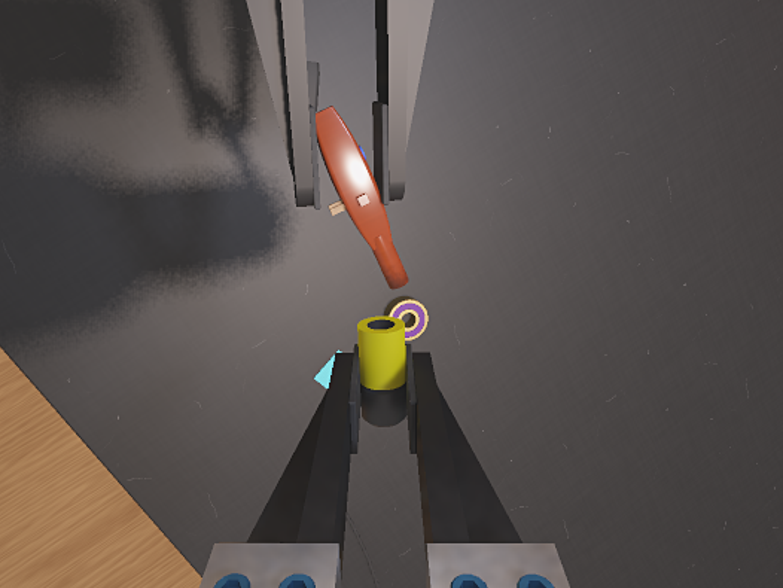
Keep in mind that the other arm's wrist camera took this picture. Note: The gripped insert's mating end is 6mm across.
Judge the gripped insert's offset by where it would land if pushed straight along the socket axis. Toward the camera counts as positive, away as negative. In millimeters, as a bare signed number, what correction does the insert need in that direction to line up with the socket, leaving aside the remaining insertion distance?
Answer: 27

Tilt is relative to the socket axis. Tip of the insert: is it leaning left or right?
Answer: Right.

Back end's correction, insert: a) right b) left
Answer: a

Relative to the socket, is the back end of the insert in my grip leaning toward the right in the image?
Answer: No

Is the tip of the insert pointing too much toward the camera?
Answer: No

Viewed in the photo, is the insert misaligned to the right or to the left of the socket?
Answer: Right

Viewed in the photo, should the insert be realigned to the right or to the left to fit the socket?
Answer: Left
